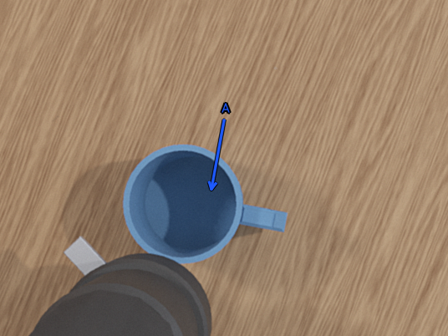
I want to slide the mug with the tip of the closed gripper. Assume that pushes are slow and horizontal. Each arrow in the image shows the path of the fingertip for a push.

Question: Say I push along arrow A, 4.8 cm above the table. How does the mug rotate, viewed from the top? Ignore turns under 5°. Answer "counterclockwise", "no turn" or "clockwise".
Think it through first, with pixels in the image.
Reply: The push goes from [224, 119] to [211, 189].
In the image, it goes mostly down.
The center of mass is at [197, 205].
The push's line passes right of the center of mass.
Pushing down, right of the center of mass, turns it clockwise.
Answer: clockwise
